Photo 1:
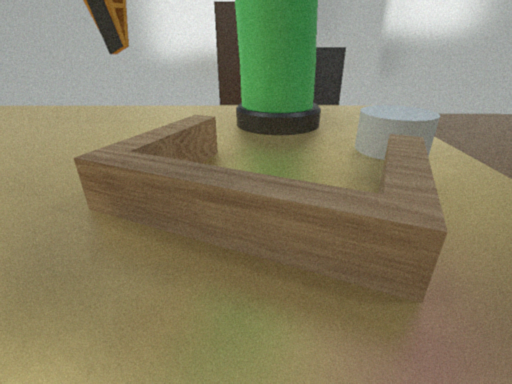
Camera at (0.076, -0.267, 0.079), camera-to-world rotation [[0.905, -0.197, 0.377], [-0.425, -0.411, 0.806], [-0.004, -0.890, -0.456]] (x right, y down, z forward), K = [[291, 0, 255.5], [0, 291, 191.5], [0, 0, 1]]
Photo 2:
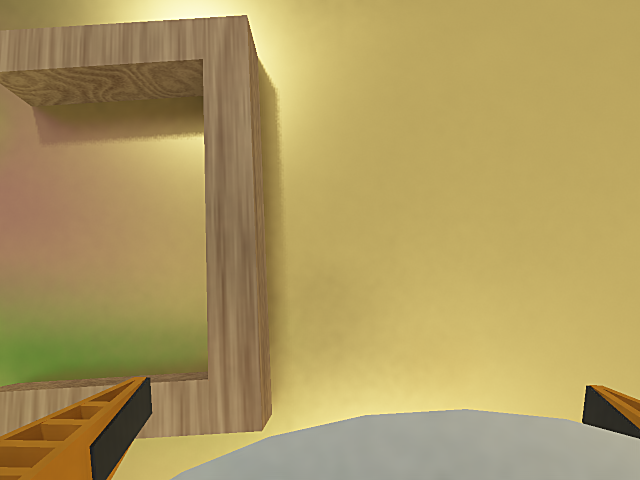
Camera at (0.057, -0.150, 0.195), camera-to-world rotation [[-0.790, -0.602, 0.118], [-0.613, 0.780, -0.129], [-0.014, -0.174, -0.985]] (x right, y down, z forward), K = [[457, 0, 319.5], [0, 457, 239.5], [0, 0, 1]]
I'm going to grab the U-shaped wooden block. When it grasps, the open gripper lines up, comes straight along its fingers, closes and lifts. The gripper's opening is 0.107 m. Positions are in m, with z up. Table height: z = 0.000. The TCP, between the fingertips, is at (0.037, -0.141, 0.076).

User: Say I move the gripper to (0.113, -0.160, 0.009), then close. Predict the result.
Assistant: It's held firmly, and lifts cleanly.
